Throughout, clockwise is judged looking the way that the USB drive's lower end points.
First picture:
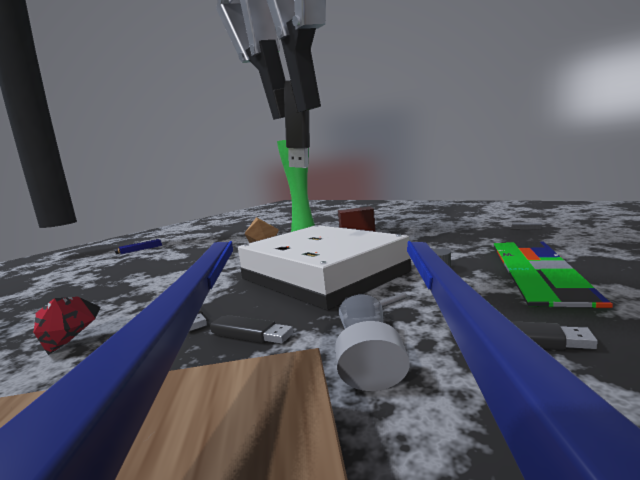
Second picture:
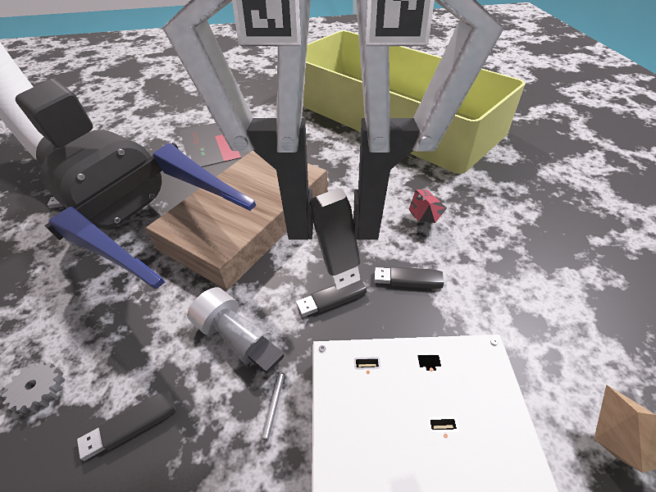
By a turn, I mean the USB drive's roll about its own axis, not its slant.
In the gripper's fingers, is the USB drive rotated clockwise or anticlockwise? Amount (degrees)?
Anticlockwise, 22°
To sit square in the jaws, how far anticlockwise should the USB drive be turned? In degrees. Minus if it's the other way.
-22
